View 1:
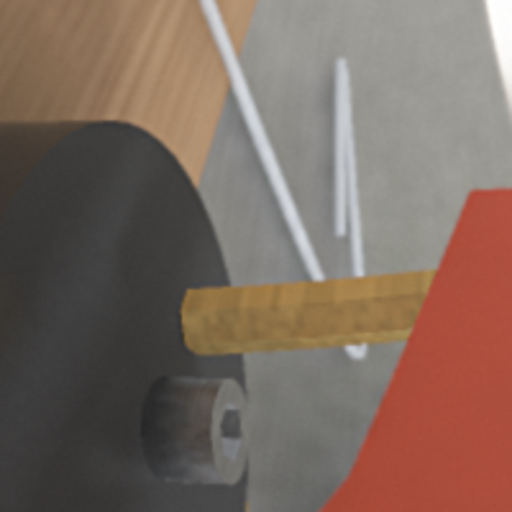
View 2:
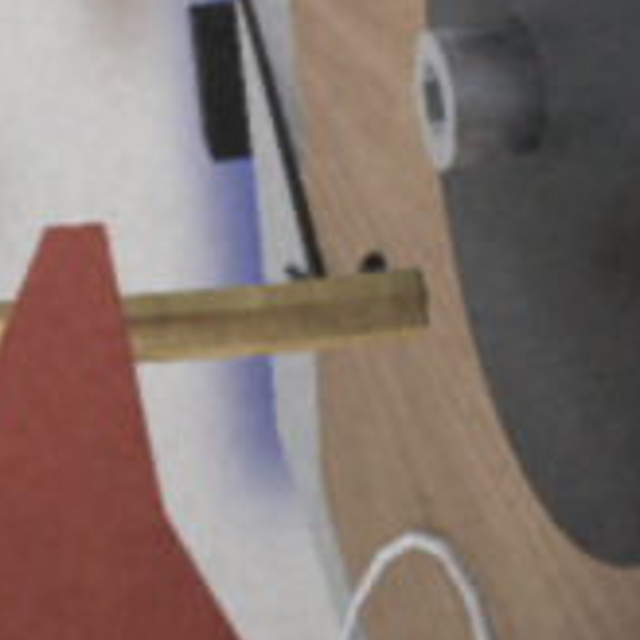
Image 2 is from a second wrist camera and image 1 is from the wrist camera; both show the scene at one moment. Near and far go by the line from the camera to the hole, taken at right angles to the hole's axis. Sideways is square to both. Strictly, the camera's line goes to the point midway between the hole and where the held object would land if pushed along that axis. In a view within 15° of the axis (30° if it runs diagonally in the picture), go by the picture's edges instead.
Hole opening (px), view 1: (231, 431)
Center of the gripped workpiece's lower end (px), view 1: (188, 322)
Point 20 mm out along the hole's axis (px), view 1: (431, 433)
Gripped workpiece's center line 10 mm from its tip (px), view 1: (298, 316)
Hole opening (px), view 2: (433, 100)
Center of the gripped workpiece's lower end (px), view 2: (422, 302)
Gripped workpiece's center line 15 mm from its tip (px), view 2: (242, 321)
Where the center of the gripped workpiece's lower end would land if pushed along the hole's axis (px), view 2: (437, 299)
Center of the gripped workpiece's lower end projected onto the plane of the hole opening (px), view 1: (174, 322)
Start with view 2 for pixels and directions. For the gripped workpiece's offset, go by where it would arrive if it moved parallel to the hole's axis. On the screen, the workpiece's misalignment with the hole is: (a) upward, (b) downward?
(b) downward
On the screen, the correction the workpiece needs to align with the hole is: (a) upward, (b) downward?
(a) upward
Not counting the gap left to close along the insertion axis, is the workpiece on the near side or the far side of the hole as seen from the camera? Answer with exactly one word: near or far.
far
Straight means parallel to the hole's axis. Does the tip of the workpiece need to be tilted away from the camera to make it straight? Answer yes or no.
yes
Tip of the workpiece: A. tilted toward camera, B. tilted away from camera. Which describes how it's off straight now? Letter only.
A
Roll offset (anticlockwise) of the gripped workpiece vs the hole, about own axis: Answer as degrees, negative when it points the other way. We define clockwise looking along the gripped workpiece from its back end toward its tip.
-1
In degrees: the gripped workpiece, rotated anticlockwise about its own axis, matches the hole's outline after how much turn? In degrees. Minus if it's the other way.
1
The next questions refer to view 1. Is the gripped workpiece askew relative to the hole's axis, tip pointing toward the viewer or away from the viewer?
Toward
